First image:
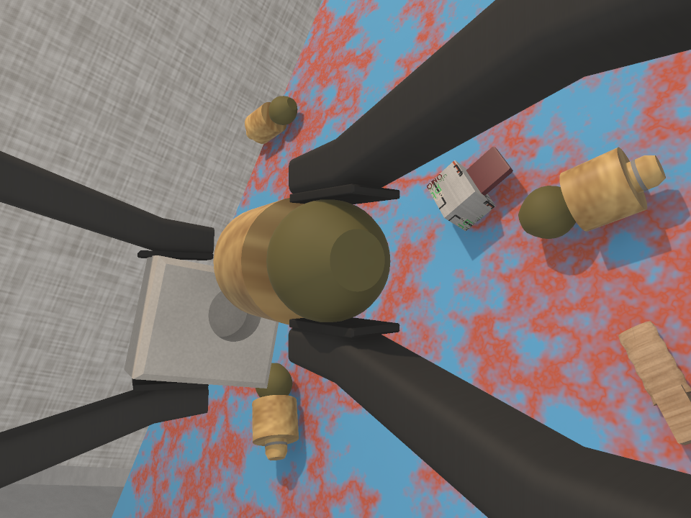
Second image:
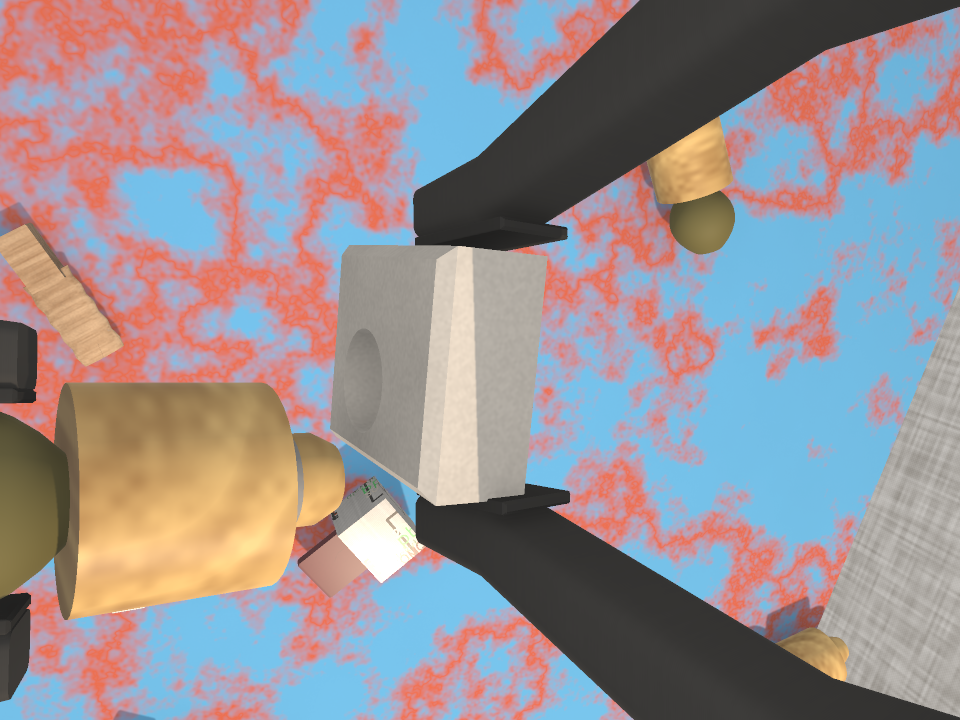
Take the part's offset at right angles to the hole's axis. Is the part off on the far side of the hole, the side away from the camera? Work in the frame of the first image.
Yes

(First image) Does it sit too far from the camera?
Yes.

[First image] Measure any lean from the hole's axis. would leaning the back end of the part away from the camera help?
yes

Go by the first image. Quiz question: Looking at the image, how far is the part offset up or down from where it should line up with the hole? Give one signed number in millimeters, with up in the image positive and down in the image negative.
+15.9 mm
